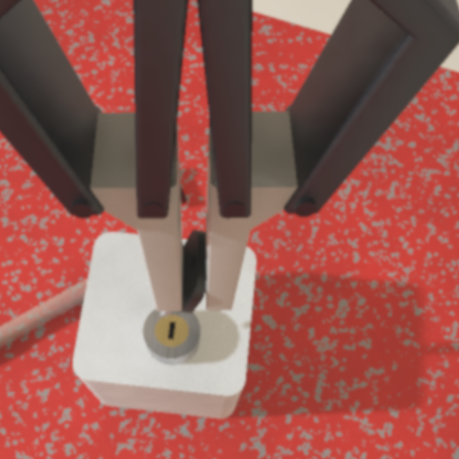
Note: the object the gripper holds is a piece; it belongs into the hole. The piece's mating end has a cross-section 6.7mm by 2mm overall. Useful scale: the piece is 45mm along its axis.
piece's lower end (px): (163, 314)
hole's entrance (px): (171, 330)
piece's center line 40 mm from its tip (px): (197, 264)
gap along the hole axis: 8.8 mm
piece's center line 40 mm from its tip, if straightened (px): (155, 263)
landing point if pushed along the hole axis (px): (165, 322)

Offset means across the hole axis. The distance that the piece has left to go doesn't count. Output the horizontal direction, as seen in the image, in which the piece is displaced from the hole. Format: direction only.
left

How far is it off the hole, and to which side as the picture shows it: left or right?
1.9 mm to the left

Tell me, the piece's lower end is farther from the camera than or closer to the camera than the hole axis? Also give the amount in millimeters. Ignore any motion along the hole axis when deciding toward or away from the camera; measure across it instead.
farther, 3.5 mm

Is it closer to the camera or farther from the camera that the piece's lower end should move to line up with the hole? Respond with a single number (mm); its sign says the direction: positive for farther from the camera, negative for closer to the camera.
-3.5
